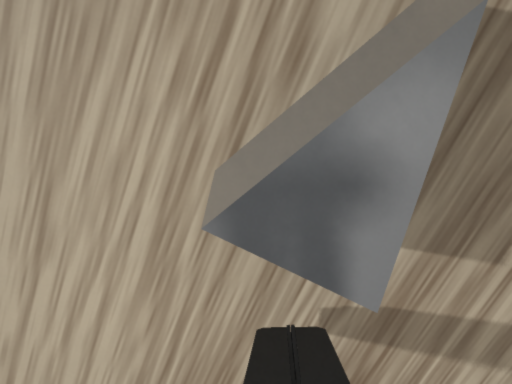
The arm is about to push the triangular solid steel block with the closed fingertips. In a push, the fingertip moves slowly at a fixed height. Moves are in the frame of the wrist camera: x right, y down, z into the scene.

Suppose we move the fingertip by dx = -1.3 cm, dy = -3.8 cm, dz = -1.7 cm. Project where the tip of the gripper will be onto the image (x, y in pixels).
(234, 180)

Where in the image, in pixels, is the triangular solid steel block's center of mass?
(334, 166)

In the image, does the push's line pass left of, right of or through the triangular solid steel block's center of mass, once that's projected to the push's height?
Left of it

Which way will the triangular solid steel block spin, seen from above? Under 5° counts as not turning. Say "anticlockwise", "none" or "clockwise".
clockwise
